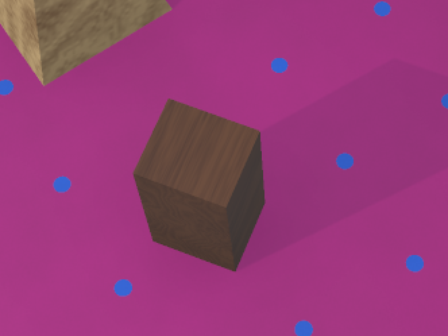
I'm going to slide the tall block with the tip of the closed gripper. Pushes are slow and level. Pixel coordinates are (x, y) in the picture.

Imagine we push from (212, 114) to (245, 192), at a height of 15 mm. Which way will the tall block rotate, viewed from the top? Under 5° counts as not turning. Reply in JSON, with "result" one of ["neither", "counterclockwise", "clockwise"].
{"result": "clockwise"}
